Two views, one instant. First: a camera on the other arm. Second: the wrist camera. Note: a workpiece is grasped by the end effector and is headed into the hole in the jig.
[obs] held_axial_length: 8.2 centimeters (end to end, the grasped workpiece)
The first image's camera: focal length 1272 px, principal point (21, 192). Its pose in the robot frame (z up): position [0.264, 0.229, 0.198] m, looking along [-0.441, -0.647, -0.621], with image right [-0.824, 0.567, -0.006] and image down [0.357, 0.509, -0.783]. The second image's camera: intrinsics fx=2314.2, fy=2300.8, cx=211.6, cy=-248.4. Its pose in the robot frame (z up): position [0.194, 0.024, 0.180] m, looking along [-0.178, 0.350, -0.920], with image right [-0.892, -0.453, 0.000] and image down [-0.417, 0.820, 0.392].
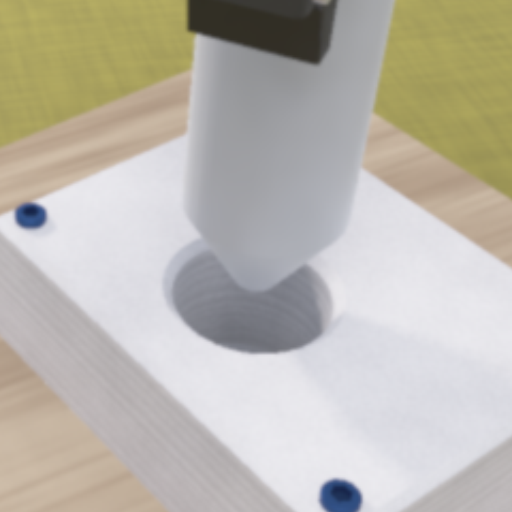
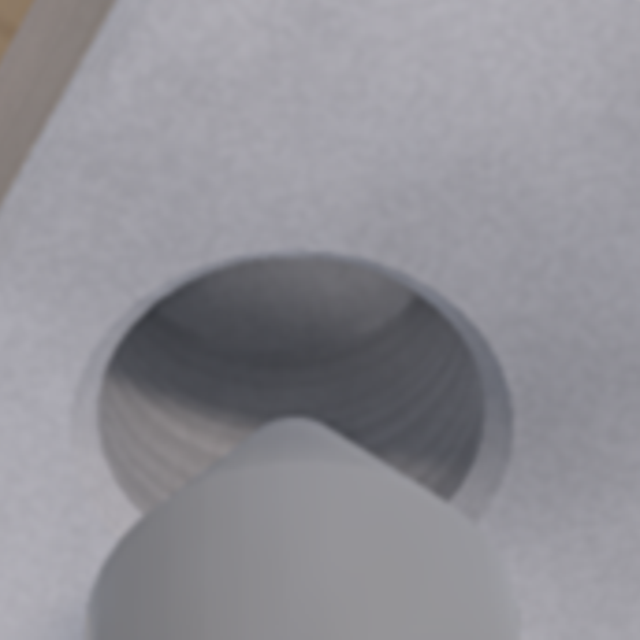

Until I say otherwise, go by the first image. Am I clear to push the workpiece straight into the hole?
Yes. It's lined up and straight, so push it straight in.
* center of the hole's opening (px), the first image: (253, 289)
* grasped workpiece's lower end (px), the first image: (254, 277)
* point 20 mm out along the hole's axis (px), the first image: (266, 198)
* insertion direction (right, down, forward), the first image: [0.01, 0.78, 0.62]
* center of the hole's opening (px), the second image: (291, 434)
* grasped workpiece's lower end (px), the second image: (293, 458)
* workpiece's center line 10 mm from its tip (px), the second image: (298, 560)
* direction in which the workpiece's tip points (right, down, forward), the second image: [0.00, -0.39, 0.92]
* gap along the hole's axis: 3 mm
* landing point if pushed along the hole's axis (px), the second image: (292, 433)
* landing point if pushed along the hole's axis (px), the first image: (253, 289)
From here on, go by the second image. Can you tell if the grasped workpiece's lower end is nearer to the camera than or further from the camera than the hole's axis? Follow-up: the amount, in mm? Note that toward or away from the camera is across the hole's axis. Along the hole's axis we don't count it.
0 mm
